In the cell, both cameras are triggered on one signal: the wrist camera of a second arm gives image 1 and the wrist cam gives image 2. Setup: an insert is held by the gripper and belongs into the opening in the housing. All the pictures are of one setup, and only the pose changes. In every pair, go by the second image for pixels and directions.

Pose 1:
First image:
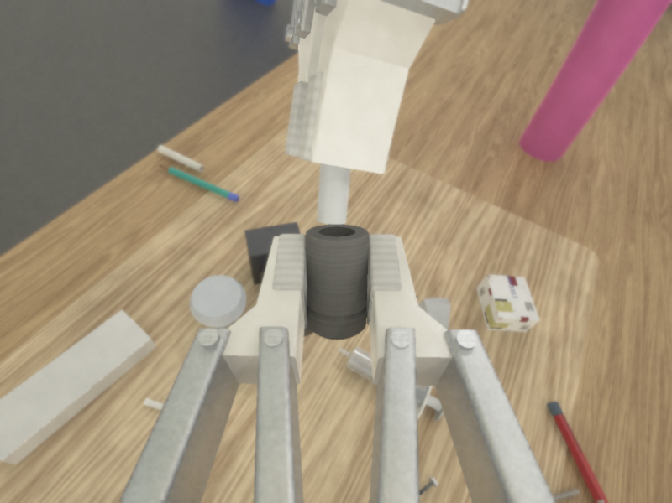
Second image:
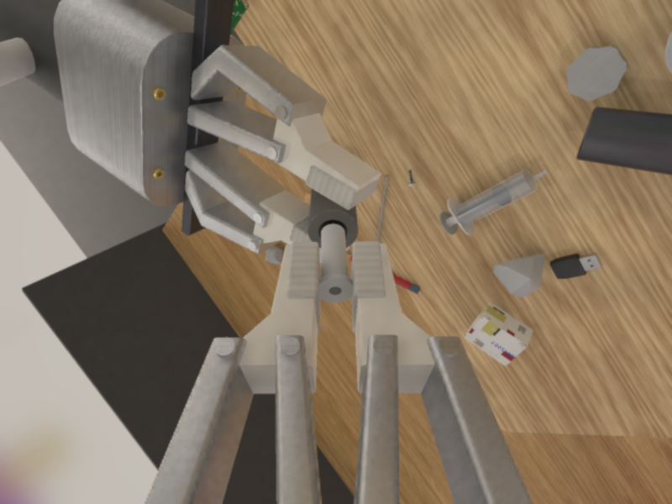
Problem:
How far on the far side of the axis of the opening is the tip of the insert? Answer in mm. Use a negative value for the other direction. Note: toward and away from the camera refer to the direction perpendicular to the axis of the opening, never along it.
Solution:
-1.7

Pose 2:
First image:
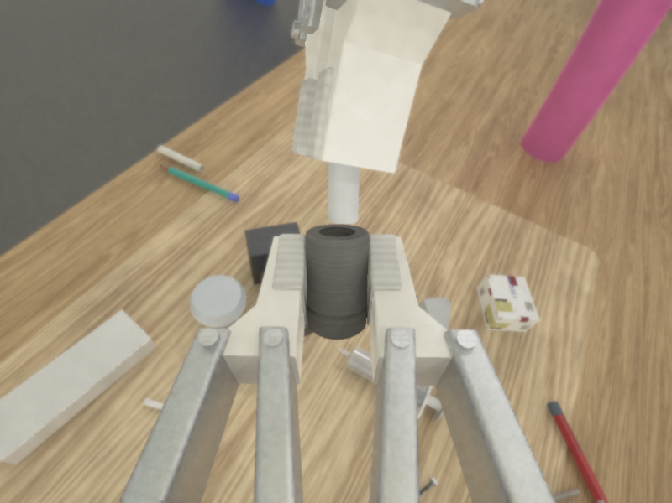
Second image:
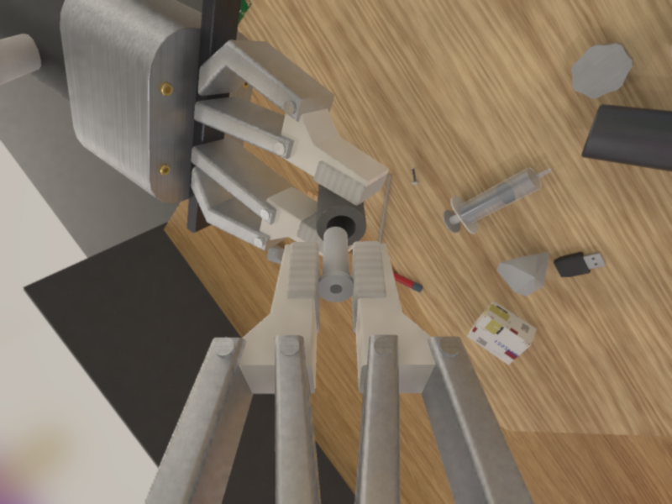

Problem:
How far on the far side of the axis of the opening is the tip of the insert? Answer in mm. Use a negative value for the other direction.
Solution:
+1.1

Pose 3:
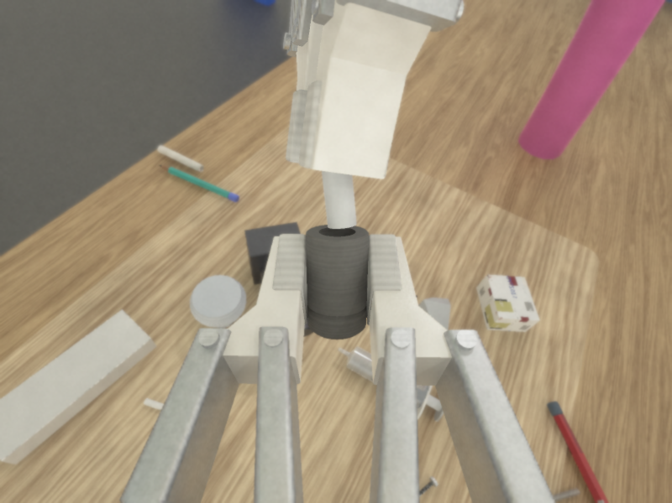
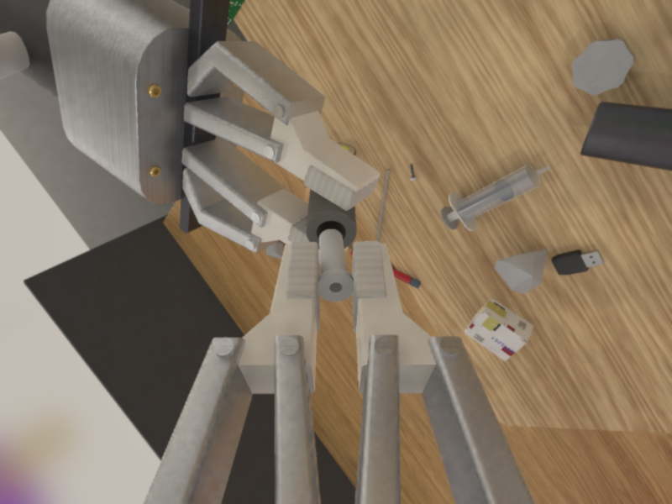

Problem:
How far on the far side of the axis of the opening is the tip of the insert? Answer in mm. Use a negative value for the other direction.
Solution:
+1.4

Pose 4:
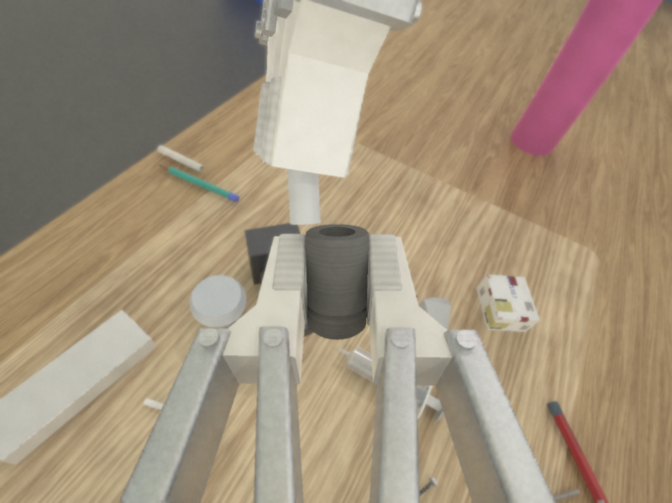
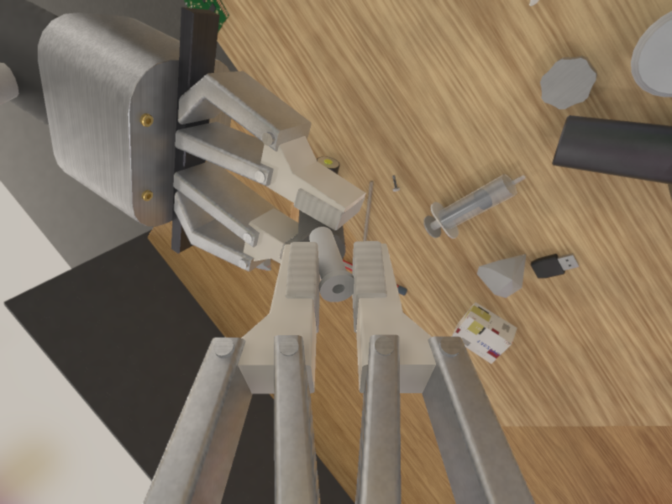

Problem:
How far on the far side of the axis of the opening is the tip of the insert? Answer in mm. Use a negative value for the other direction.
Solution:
-9.2

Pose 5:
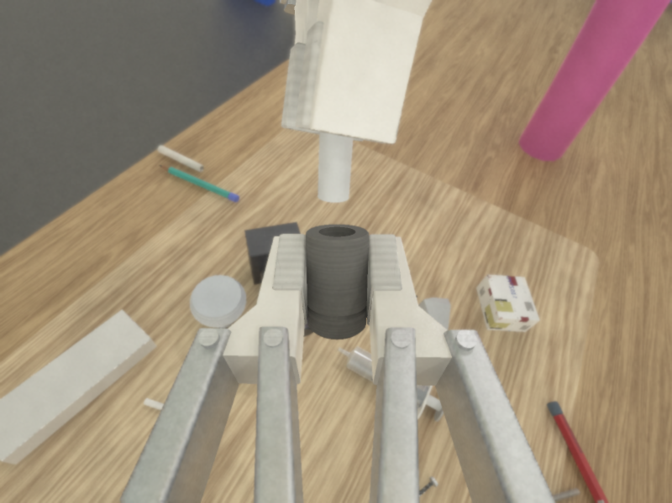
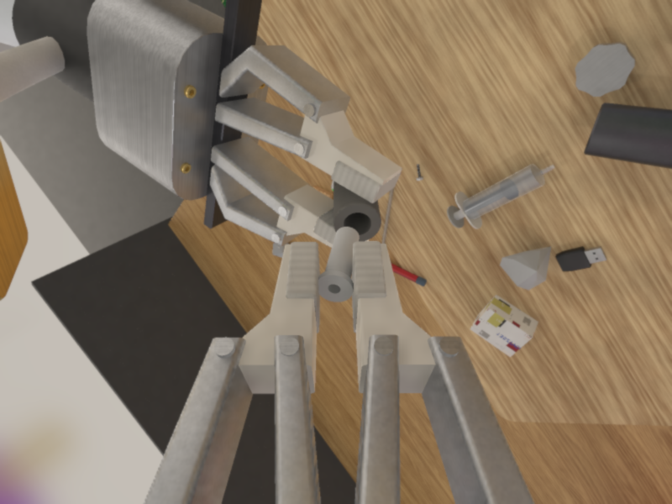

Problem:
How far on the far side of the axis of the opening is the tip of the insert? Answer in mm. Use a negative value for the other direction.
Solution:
-2.7

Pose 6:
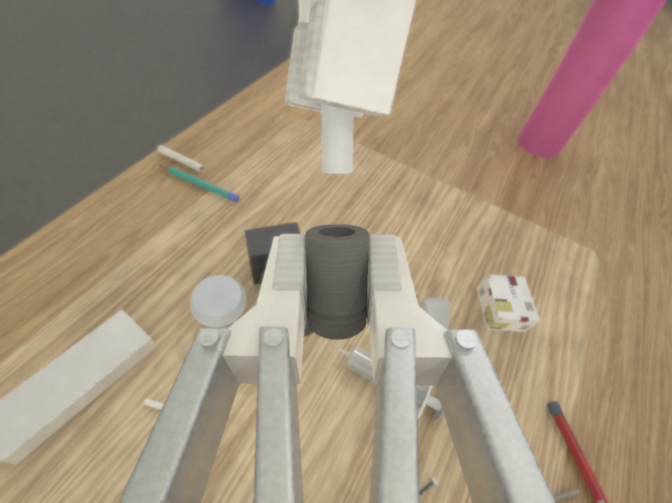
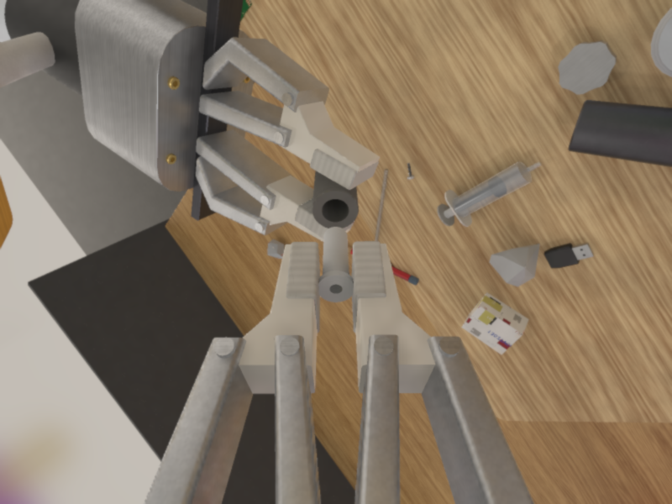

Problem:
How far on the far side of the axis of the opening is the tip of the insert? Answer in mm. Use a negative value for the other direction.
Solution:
0.0
